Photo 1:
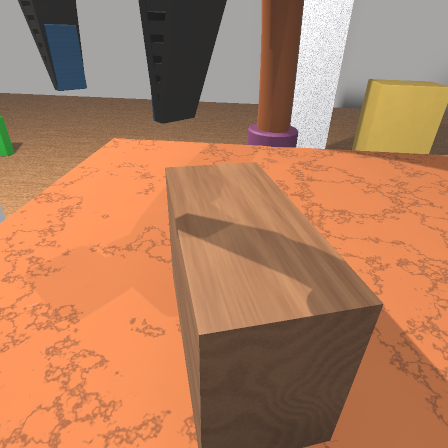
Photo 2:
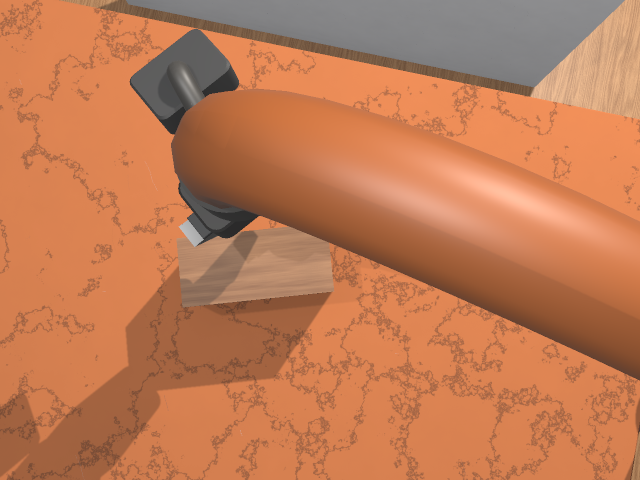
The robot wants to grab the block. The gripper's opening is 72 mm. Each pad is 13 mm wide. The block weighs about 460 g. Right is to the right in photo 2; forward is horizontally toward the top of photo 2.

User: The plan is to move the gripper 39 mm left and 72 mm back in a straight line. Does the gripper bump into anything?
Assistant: No.
